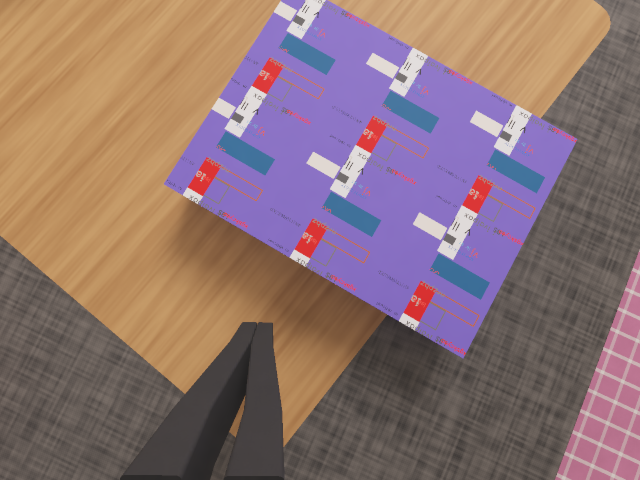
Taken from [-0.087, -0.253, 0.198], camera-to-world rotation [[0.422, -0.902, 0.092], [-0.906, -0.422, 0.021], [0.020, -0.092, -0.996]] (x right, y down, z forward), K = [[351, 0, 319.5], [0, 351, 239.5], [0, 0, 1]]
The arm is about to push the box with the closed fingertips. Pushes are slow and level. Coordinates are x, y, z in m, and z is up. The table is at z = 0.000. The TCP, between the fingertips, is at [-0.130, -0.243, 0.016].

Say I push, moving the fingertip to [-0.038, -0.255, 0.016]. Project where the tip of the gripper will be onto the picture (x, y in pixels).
[354, 188]

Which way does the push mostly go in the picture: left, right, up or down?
up

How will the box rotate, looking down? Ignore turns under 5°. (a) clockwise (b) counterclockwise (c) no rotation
c

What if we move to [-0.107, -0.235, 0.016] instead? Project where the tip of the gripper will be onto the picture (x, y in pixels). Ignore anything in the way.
[263, 292]
